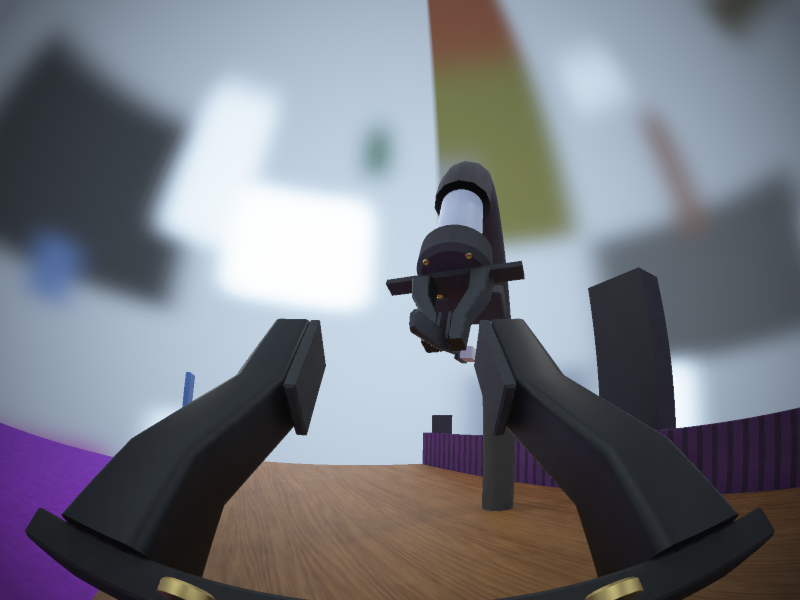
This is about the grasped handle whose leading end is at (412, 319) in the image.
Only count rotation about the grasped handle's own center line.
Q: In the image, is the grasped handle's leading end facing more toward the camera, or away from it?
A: toward
